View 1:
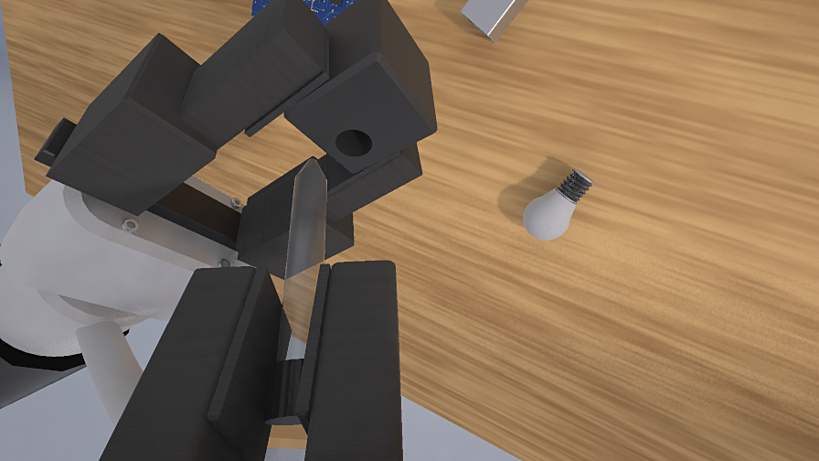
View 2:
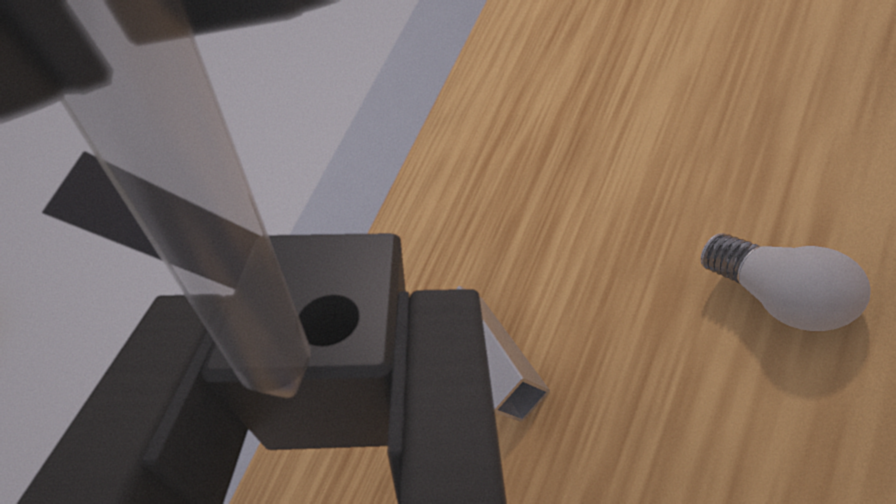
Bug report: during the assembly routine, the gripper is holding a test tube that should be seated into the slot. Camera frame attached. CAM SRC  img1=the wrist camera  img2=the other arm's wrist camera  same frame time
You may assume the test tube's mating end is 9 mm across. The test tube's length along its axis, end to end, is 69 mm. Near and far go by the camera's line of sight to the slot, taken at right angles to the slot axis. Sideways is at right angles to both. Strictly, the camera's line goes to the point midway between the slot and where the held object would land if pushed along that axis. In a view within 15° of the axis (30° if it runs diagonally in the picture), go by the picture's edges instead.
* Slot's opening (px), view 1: (353, 143)
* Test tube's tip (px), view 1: (312, 161)
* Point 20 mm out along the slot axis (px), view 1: (351, 198)
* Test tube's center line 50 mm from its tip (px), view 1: (301, 324)
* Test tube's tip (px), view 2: (289, 390)
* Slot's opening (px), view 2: (328, 319)
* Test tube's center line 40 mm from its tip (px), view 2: (161, 131)
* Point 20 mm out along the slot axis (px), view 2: (298, 233)
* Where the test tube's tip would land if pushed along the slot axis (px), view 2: (292, 395)
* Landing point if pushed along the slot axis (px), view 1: (313, 156)
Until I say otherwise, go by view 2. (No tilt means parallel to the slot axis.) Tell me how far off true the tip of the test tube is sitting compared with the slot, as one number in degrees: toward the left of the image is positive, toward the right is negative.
2°
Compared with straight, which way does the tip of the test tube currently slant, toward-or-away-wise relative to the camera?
Toward the camera
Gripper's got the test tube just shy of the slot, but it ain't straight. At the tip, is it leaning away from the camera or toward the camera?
Toward
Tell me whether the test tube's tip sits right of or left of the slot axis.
Left
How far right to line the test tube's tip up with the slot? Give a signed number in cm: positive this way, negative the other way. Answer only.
0.92
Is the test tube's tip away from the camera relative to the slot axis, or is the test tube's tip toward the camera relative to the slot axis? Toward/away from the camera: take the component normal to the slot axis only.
Toward
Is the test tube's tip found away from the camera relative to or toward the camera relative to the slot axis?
Toward
